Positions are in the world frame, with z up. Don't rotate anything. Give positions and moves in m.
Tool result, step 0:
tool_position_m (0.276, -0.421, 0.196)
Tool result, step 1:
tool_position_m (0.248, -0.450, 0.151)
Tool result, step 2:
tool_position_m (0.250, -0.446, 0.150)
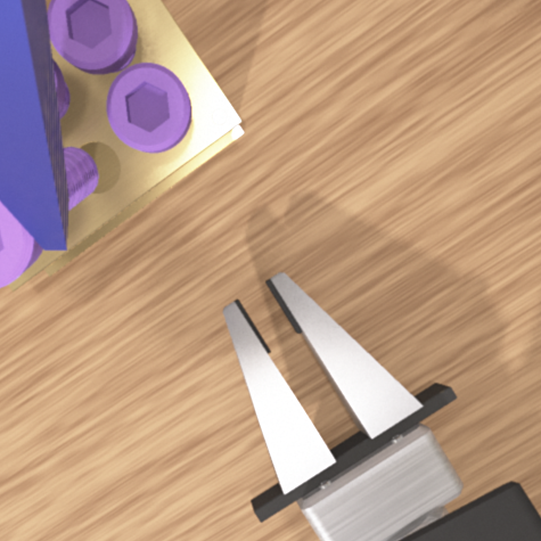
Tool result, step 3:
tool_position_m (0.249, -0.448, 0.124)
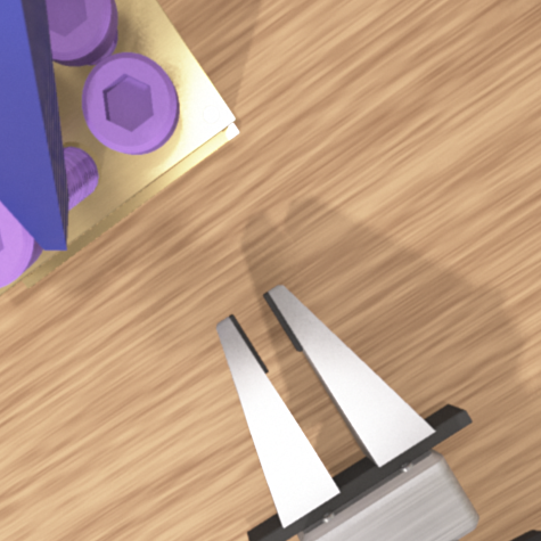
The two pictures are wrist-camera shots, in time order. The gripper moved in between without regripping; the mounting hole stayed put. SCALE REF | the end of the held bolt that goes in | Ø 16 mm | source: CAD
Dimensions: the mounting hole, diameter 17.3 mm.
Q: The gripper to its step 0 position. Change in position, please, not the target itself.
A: (0.027, 0.027, 0.072)
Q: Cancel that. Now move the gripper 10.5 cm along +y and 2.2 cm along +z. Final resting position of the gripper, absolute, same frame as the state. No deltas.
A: (0.249, -0.343, 0.146)
